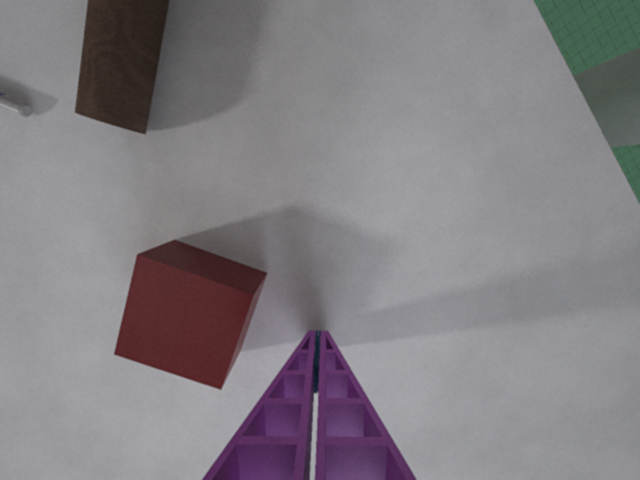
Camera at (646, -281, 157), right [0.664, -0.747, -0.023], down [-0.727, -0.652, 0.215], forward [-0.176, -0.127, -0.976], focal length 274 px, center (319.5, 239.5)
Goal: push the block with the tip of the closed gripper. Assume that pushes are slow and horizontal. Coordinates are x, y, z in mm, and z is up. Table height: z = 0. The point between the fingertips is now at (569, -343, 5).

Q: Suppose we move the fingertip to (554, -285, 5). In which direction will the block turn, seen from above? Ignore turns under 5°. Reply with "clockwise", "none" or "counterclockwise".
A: counterclockwise

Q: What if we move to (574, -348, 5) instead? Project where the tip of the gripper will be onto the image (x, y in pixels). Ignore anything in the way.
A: (329, 342)
